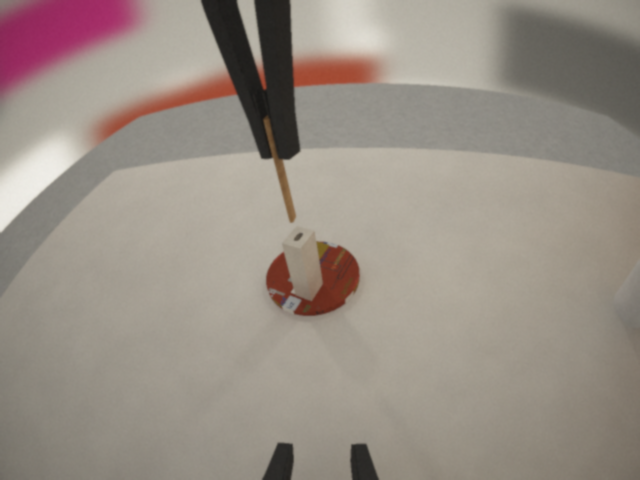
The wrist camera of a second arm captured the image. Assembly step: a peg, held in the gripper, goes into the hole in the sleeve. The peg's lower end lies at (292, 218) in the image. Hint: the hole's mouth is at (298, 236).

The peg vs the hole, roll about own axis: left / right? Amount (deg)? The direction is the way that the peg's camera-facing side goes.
Hard to tell from this view: probably between 7° left and 25° right. I'd look again from closer, or from another side.
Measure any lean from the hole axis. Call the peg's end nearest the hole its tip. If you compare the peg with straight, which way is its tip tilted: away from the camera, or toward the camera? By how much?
Away from the camera, 2 degrees
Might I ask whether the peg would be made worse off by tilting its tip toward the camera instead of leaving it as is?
No
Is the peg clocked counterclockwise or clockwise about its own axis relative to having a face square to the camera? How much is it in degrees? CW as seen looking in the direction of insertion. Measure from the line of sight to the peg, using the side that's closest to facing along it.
Hard to tell from this view: probably between 35° clockwise and 3° clockwise. A closer look or another angle would help.
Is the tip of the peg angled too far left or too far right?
Too far right
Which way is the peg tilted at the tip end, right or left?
Right
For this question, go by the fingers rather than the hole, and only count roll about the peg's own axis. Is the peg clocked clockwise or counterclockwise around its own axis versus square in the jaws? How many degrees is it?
Unclear from this view: somewhere between 10° counterclockwise and 42° counterclockwise. I'd look again from closer, or from another side.
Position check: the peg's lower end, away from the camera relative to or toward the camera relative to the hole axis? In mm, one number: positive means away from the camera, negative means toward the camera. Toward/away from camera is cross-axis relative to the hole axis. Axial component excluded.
-1.2
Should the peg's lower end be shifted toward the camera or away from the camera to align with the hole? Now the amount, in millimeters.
1.2 mm away
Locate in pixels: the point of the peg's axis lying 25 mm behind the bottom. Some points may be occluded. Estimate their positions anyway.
(284, 185)
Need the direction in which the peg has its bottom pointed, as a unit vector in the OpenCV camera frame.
[0.12, 0.70, 0.70]
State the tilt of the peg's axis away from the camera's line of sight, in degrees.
52
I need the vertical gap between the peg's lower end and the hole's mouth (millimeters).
15.9
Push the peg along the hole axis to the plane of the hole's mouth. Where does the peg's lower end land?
(296, 238)
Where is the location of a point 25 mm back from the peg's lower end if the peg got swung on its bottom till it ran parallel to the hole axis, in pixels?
(285, 184)
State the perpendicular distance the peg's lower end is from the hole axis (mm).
1.7
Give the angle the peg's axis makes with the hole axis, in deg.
3
